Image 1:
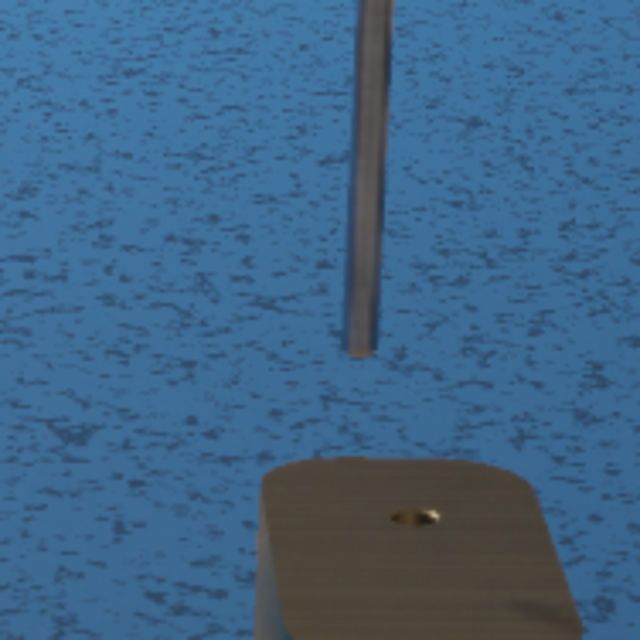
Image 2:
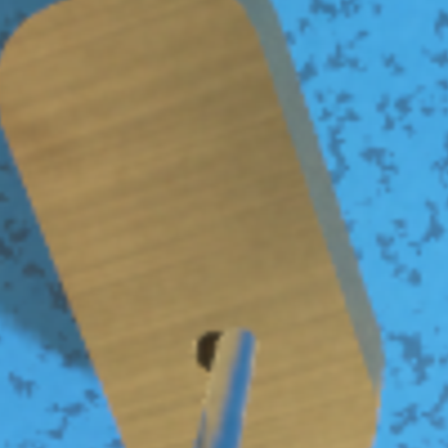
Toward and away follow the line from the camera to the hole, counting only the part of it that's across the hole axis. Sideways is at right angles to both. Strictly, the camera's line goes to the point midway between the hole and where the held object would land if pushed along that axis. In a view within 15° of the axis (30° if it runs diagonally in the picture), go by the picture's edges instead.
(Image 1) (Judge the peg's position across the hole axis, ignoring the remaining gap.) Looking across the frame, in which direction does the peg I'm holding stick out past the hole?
To the left.

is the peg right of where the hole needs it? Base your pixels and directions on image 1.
no

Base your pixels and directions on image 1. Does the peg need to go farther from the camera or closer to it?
Farther from the camera, by 7.3 mm.

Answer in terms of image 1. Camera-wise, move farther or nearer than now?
Farther

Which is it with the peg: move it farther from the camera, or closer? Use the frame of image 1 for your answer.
Move it farther from the camera, 7.3 mm.

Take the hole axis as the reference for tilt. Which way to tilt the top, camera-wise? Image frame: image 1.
Toward the camera.
